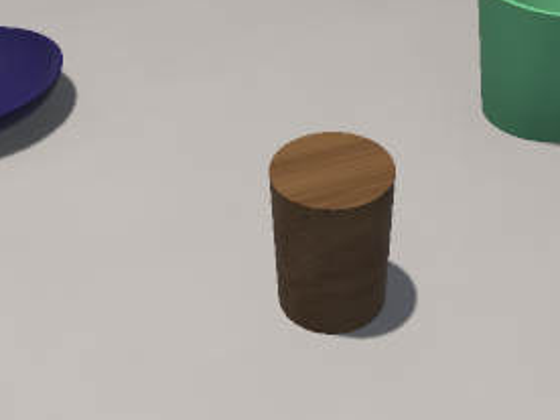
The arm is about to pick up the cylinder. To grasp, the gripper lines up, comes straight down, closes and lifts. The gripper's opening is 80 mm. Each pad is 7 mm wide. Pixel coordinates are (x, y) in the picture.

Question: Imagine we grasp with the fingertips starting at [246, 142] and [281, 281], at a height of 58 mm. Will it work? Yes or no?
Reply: No
